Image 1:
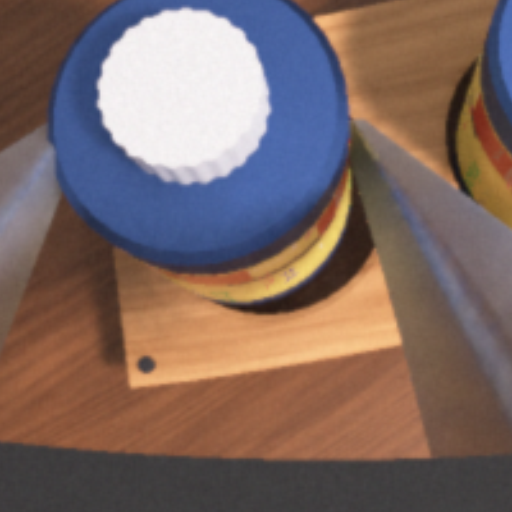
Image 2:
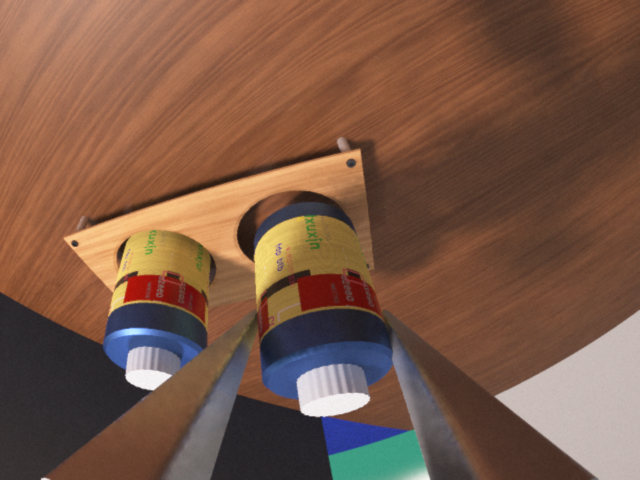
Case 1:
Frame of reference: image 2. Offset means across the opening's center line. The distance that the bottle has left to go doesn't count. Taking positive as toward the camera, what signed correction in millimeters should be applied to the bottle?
-2 mm

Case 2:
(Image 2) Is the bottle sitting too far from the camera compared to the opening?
No

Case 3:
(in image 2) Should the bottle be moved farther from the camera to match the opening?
Yes

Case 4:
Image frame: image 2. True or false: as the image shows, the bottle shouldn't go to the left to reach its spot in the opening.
False

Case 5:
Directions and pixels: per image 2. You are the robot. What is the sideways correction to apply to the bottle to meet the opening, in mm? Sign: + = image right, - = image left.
-6 mm
